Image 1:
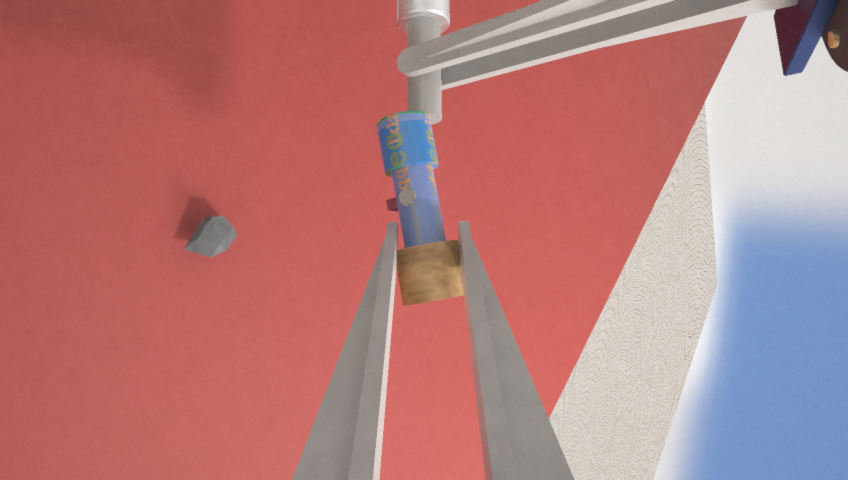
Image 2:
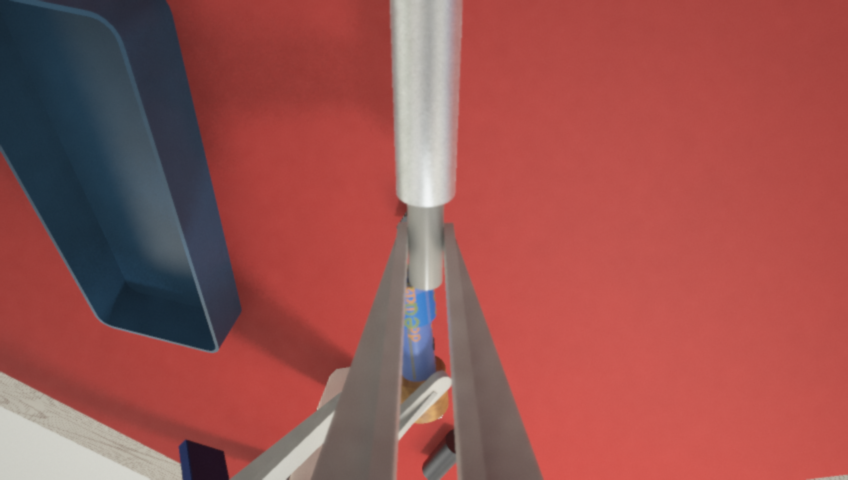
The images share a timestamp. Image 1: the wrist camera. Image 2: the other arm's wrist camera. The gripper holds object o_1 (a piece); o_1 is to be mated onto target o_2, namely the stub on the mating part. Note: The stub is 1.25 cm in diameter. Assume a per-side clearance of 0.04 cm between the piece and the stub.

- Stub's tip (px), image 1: (424, 119)
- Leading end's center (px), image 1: (402, 120)
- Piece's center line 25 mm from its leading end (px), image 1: (415, 189)
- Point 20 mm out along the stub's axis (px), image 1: (425, 173)
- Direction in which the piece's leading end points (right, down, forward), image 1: [-0.18, -0.98, 0.10]
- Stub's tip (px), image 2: (425, 279)
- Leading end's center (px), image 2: (408, 274)
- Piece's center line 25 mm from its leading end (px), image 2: (414, 329)
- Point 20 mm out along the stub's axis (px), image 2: (425, 320)
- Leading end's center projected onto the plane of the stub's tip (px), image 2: (407, 271)
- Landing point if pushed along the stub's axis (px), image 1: (402, 116)
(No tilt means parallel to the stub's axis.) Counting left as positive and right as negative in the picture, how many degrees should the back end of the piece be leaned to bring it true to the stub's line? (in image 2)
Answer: 5°
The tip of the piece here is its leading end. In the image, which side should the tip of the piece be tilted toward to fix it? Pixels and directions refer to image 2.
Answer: Right
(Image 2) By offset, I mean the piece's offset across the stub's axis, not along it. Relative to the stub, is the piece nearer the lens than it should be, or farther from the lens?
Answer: Farther
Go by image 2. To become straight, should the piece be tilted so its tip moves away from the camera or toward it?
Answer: It should be tilted so its tip moves toward the camera.
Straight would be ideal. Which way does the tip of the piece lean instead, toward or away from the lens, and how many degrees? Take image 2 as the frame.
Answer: Away from the lens, 8°
